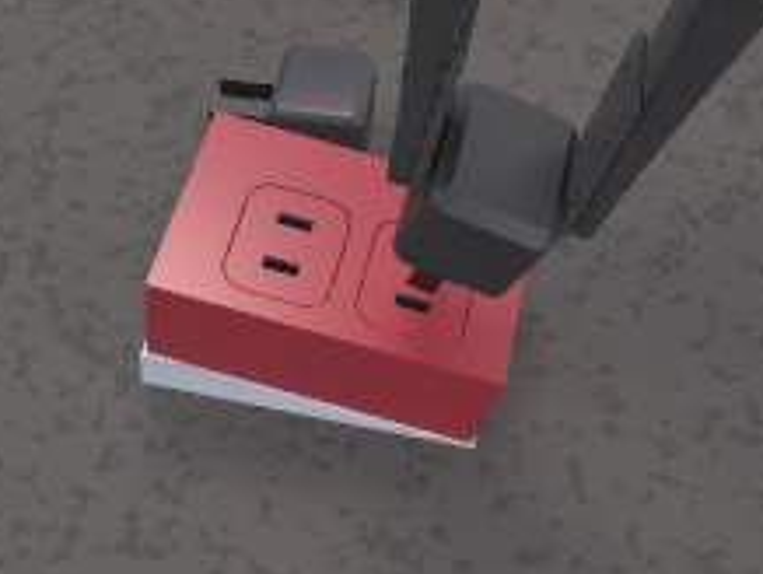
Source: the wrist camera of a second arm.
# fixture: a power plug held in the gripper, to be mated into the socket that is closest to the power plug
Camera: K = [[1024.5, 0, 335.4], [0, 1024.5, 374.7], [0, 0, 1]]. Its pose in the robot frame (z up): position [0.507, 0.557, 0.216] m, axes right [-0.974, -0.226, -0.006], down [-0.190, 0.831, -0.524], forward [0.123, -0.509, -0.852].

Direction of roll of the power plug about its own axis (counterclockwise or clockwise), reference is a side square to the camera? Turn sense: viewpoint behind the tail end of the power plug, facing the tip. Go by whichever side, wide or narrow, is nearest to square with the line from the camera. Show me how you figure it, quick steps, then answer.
Across its tip, its midline runs from [412, 257] to [438, 267]
Square to the camera, that would run from [414, 253] to [436, 271]
So it's rolled about 21° counterclockwise
Answer: Counterclockwise
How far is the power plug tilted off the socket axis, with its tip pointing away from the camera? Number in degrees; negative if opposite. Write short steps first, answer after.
If it were straight, the power plug would be seen about 38° from end-on
It's seen about 34° from end-on
Its tail end leans 38 - 34 = 4° toward the camera, so its tip points away from the camera
Answer: 4
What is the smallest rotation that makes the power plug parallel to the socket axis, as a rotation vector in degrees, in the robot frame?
[6, 10, 1]
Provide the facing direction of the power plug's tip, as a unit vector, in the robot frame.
[0.32, -0.11, -0.94]
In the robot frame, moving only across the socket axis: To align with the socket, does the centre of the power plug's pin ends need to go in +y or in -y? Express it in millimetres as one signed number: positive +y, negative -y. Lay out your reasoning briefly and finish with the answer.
Move right ≈ 0.0 mm, along [-0.98, 0.11, -0.16]
Move away from the camera ≈ -0.3 mm, along [-0.11, -0.99, -0.02]
y: 0.0 × 0.11 + -0.3 × -0.99 = 0.3 mm
Answer: 0.3
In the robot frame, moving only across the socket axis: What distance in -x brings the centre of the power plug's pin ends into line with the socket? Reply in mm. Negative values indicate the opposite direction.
0.0
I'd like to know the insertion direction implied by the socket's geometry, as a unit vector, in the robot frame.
[0.16, 0.00, -0.99]
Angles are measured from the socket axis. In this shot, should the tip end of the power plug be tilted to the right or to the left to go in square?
It should be tilted to the right.
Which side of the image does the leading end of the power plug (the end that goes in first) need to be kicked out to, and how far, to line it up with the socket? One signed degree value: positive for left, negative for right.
-10°
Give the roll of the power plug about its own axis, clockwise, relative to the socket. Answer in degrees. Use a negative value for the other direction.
0
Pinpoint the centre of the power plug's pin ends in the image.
[425, 262]
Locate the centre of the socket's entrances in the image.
[418, 280]
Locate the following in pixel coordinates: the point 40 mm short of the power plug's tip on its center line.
[505, 165]
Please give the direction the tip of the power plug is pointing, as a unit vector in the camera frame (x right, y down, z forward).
[-0.29, 0.34, 0.89]
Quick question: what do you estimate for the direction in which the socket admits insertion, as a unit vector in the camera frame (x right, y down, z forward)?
[-0.15, 0.49, 0.86]
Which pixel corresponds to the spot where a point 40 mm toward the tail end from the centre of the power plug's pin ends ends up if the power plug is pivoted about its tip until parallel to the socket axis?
[475, 136]
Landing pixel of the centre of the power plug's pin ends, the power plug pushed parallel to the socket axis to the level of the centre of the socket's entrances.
[418, 279]
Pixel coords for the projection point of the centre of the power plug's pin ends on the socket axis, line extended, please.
[425, 263]
